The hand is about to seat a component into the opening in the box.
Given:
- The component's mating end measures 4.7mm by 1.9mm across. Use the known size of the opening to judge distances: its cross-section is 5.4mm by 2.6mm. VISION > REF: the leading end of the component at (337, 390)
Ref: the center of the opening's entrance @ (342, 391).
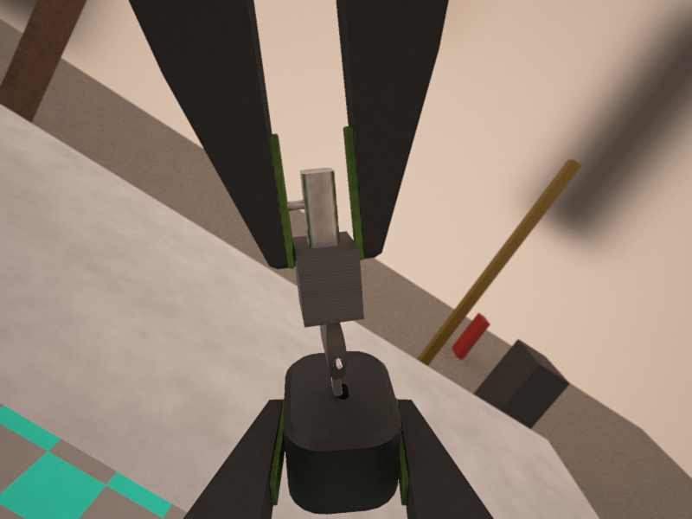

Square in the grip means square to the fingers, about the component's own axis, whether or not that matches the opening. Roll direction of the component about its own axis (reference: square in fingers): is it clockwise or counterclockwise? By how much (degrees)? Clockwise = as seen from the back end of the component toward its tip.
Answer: Counterclockwise, 5°
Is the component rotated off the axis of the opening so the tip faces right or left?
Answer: Right
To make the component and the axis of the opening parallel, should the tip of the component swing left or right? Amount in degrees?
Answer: Left, 4°
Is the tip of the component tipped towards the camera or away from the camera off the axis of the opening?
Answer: Towards
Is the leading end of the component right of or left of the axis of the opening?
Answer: Left
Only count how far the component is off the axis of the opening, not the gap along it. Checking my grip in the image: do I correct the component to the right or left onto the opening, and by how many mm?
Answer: Right, 1.2 mm
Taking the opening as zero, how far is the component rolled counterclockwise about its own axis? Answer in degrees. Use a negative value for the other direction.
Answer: 5
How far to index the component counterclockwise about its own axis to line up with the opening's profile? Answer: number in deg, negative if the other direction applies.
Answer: -5
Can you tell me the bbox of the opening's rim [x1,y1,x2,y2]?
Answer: [336, 383, 348, 399]
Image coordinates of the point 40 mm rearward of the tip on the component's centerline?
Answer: (321, 217)
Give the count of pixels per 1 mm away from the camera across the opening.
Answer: 2.9
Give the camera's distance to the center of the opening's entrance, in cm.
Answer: 10.7 cm
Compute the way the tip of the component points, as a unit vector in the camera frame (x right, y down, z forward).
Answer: [0.07, 0.95, 0.31]
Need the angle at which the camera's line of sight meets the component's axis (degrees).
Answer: 56°
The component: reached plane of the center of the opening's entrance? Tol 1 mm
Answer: Yes
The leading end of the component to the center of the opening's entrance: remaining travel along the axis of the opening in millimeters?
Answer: 0.4 mm
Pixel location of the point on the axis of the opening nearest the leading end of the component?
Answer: (342, 390)
